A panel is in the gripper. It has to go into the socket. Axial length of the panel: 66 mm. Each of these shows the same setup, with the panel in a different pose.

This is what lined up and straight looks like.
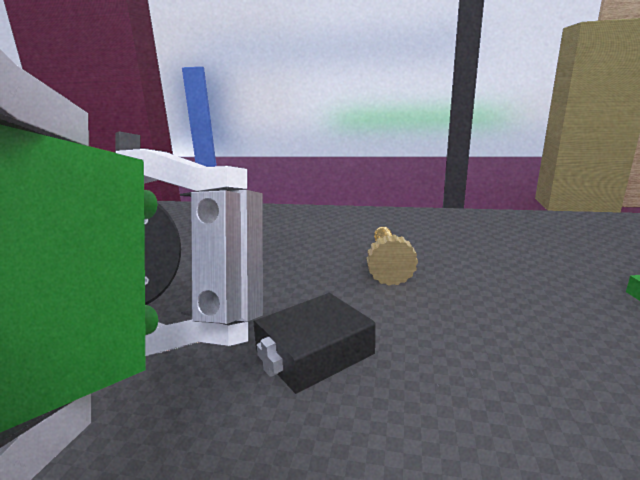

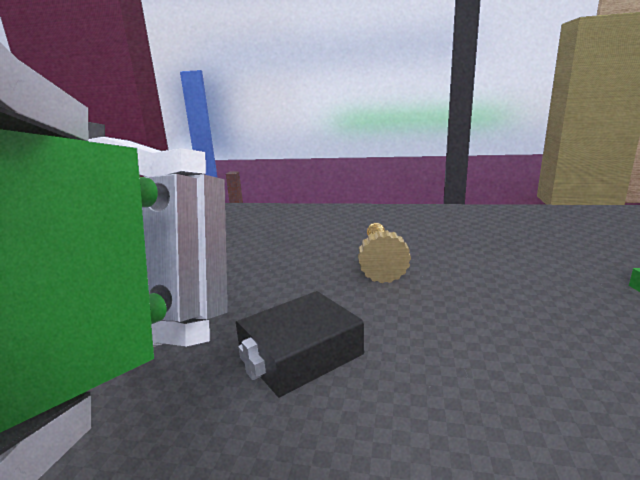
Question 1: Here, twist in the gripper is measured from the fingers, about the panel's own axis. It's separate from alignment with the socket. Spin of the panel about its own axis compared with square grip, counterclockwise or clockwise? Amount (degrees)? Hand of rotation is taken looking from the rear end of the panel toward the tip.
0°
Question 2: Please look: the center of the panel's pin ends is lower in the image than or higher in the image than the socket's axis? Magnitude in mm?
lower, 0.6 mm
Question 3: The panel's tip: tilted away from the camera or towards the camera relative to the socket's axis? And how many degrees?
towards, 4°
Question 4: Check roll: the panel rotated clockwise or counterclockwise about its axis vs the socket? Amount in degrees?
clockwise, 1°
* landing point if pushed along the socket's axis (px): (181, 249)

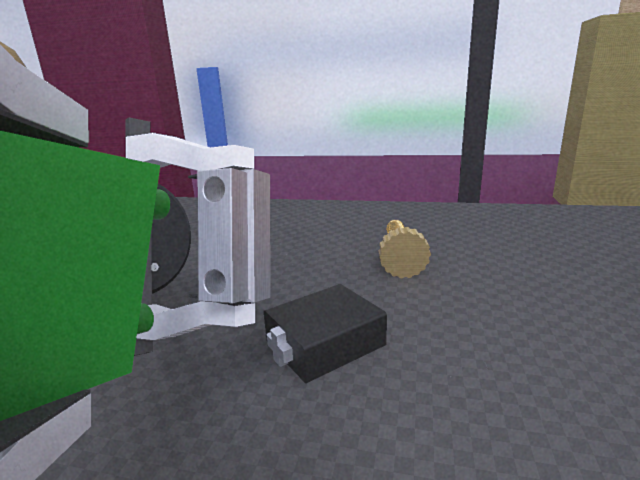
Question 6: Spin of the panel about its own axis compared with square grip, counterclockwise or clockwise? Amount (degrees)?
clockwise, 11°
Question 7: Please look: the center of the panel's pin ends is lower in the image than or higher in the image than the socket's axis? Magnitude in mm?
lower, 7.4 mm
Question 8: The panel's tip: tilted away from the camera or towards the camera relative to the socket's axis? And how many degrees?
towards, 2°
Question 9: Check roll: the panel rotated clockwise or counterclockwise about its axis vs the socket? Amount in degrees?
clockwise, 11°
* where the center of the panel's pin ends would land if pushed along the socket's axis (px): (213, 256)

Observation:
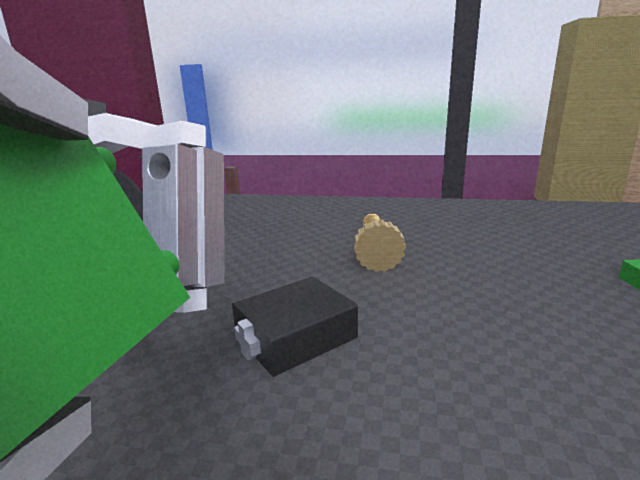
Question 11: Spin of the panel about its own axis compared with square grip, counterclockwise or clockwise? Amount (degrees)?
counterclockwise, 25°
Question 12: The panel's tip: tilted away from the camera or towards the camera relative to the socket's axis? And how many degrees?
away, 8°
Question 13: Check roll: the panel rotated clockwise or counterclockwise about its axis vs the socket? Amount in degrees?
counterclockwise, 24°
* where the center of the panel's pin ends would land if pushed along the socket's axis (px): (177, 216)

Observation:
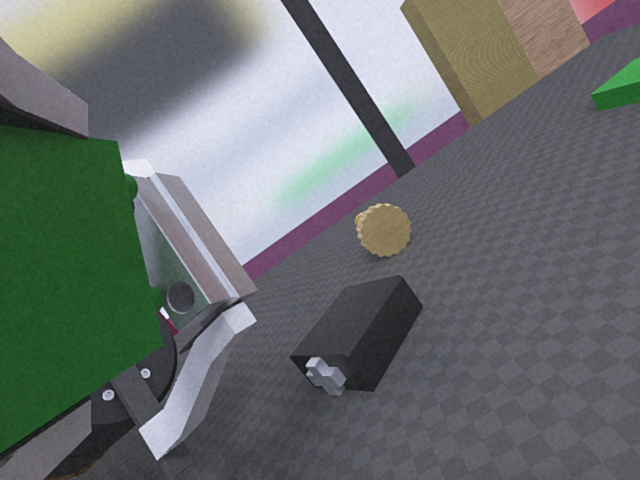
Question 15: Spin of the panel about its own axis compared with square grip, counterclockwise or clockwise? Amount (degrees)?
counterclockwise, 8°
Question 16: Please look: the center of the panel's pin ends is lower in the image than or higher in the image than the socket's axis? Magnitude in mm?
higher, 2.4 mm
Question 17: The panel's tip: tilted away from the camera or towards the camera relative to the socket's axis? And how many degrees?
away, 4°
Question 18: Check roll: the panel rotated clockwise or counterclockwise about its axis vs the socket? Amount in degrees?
clockwise, 29°
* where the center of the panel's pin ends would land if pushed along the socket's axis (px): (145, 244)
